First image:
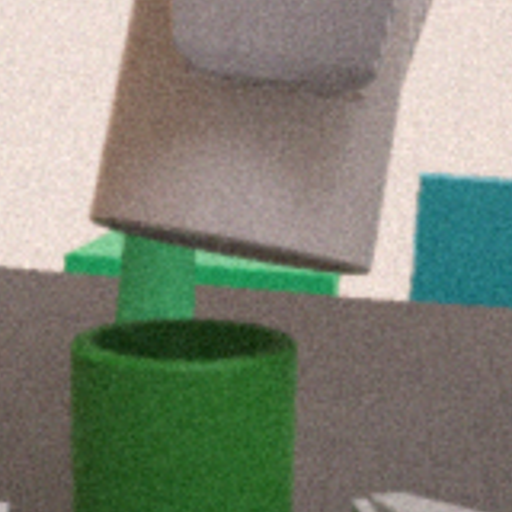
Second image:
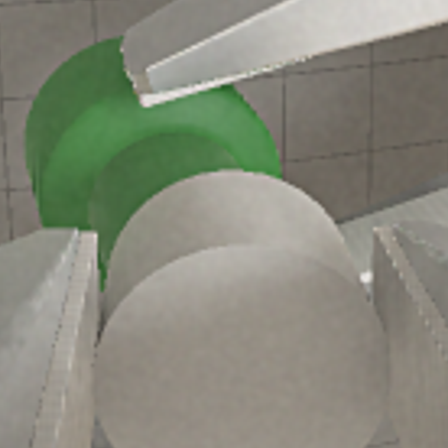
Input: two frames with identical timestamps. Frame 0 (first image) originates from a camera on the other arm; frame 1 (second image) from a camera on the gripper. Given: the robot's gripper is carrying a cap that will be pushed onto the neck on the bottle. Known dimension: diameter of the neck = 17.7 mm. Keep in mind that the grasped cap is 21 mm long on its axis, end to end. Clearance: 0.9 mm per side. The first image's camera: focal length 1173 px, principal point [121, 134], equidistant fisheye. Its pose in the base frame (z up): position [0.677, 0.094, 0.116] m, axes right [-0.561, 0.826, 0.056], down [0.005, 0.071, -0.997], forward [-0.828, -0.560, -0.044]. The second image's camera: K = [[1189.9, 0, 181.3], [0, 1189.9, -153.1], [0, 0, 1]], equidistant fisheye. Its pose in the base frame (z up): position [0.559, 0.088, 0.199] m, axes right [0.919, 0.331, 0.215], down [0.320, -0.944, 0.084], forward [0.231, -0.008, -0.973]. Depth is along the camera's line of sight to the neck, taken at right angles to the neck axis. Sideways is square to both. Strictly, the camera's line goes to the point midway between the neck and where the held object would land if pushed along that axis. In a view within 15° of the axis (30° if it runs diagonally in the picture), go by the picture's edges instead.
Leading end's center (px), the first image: [228, 249]
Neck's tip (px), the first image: [184, 339]
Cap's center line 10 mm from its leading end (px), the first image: [252, 122]
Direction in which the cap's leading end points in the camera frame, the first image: [-0.20, 0.97, -0.13]
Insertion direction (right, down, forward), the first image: [0.00, 1.00, 0.04]
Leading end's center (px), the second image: [229, 286]
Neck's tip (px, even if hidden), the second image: [208, 282]
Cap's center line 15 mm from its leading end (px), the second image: [238, 352]
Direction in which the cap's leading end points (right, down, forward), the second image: [-0.01, 0.01, 1.00]
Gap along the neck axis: 7 mm
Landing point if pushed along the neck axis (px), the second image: [209, 250]
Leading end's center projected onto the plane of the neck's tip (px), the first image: [227, 341]
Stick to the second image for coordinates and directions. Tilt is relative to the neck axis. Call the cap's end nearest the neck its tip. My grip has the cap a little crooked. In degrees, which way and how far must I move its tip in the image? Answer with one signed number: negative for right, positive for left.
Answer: 7°
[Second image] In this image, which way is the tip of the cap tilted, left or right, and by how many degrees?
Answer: Right, 7 degrees
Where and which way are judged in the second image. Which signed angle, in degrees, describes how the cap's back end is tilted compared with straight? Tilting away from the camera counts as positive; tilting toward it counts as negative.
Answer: -13°
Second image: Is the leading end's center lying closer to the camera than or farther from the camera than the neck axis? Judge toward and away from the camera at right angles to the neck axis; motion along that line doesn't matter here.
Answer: Closer
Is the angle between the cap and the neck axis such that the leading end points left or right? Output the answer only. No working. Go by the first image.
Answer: Left
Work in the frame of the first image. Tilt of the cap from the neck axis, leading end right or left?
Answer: Left
